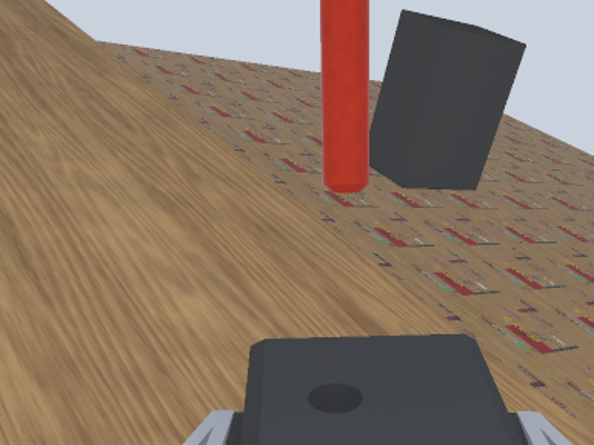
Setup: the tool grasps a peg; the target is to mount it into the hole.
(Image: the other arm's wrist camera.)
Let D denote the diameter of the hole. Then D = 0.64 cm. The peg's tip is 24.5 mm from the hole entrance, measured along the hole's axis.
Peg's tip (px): [346, 192]
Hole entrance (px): [335, 397]
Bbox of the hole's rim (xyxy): [308, 383, 362, 413]
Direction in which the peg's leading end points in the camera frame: [0.01, 0.97, 0.24]
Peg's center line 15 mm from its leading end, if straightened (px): [347, 25]
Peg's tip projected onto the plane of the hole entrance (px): [345, 402]

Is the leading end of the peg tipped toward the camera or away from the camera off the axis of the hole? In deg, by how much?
Toward, 16°

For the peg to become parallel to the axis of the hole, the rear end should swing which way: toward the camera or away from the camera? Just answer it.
Toward

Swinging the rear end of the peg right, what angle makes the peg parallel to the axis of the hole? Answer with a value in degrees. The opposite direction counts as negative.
1

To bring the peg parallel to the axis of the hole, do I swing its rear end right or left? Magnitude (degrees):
Right, 1°

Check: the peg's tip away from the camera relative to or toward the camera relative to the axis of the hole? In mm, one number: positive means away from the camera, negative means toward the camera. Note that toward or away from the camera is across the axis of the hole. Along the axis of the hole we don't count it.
-0.9
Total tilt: 16°
